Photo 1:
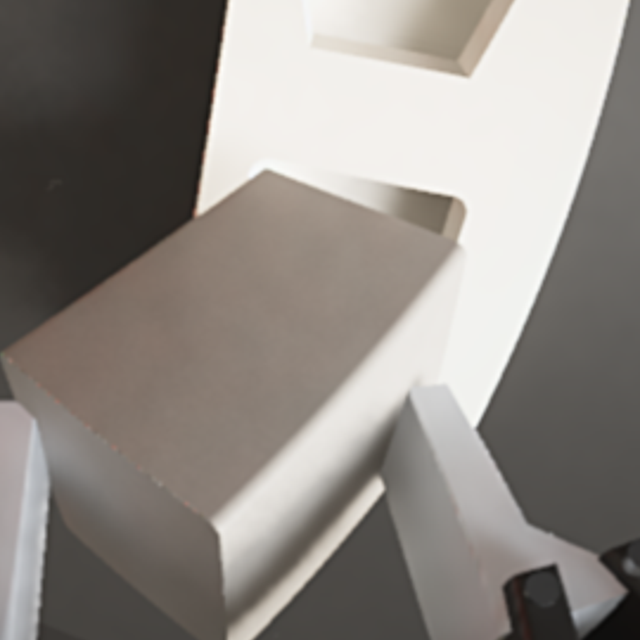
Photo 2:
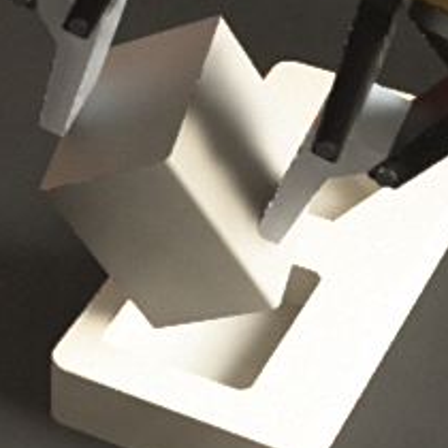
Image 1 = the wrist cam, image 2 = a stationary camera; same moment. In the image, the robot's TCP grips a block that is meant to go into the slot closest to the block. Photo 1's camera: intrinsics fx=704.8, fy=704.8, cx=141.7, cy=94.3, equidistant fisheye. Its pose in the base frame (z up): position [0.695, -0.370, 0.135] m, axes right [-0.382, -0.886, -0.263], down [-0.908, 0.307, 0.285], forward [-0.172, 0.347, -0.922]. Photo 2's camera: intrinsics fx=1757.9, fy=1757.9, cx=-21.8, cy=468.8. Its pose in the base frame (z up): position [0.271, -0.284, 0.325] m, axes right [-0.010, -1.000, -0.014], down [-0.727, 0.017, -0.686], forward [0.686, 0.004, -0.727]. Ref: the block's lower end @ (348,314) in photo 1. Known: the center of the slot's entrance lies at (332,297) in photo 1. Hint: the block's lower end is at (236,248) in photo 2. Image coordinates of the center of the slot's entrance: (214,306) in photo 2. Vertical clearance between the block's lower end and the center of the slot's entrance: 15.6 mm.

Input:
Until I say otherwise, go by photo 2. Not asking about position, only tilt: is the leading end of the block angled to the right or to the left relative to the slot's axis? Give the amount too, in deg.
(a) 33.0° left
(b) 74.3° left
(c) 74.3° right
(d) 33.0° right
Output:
d
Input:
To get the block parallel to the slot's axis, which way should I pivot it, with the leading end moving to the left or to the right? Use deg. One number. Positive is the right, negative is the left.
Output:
-33.0
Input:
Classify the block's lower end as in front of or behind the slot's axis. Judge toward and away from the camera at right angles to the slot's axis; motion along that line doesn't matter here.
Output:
behind
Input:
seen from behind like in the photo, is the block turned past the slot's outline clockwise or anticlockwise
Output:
anticlockwise
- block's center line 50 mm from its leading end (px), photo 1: (142,512)
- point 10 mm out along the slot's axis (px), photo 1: (330,326)
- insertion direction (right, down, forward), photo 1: [0.26, -0.28, 0.92]
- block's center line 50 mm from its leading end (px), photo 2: (138,114)
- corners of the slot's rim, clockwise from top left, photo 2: (183,227), (326,274), (247,394), (98,340)
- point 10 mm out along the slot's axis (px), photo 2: (217,277)
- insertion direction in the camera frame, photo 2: [0.01, 0.69, 0.73]
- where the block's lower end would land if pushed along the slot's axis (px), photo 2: (230,293)
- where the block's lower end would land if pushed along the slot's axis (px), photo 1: (349,269)
